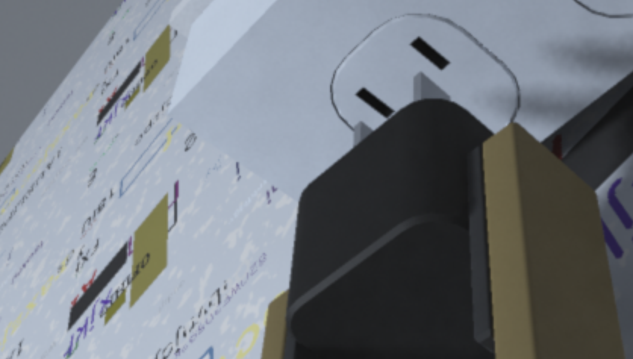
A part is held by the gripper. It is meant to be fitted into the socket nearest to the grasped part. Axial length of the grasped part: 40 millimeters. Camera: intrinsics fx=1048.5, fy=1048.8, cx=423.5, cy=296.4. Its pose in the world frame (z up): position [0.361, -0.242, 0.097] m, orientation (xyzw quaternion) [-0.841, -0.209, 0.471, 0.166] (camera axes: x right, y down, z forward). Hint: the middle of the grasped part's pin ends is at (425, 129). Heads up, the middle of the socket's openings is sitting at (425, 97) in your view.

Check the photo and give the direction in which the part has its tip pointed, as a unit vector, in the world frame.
[-0.74, 0.67, 0.00]
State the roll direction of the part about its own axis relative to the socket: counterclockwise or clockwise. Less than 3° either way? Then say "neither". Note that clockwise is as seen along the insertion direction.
neither
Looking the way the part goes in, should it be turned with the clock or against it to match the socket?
Against it
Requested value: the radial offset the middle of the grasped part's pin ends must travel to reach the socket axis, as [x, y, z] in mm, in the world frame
[0.0, 0.0, -0.1]
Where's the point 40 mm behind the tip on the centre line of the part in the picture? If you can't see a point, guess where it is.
(428, 321)
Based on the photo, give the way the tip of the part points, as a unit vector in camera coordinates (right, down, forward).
[-0.01, -0.72, 0.69]
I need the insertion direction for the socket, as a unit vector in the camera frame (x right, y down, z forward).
[0.00, -0.72, 0.69]
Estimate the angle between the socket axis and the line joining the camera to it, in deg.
35°
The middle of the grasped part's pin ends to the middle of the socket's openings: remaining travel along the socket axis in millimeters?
8 mm
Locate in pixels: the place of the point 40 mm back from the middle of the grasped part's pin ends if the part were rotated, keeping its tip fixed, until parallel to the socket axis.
(426, 321)
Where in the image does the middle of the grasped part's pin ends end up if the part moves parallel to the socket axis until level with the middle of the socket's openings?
(425, 97)
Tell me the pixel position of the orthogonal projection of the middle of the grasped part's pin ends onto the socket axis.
(426, 129)
